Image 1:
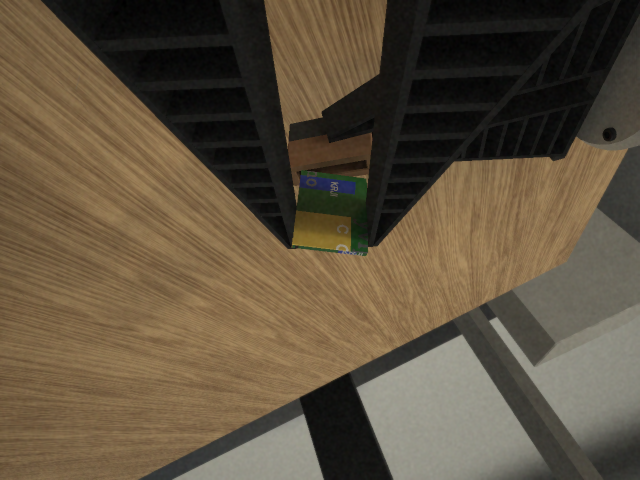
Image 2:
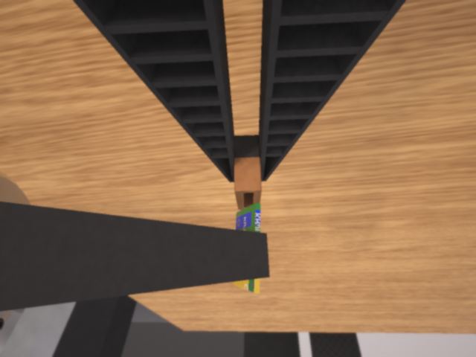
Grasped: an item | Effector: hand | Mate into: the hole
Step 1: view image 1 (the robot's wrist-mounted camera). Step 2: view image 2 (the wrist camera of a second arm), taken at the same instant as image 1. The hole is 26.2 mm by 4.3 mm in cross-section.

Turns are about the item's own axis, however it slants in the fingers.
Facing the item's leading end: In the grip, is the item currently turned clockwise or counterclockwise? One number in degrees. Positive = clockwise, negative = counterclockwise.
-9
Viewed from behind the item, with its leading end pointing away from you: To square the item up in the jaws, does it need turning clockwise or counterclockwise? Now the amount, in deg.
Counterclockwise, 9°
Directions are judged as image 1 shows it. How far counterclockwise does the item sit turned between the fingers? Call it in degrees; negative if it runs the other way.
-9
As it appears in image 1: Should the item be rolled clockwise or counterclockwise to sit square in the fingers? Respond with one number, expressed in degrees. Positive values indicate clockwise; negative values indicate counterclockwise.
-9
